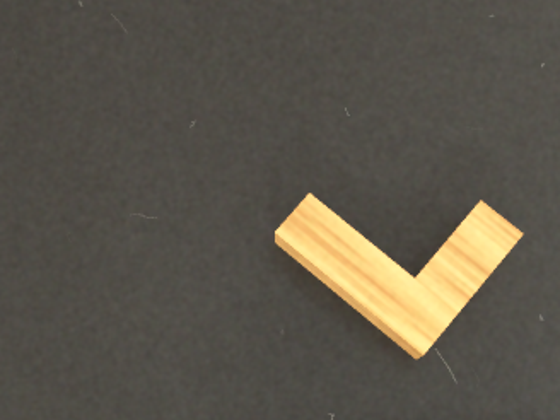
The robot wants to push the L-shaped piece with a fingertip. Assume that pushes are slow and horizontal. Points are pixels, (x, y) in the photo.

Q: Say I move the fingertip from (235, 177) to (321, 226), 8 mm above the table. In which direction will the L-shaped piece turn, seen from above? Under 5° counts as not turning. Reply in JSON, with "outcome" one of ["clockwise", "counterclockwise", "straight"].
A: {"outcome": "straight"}
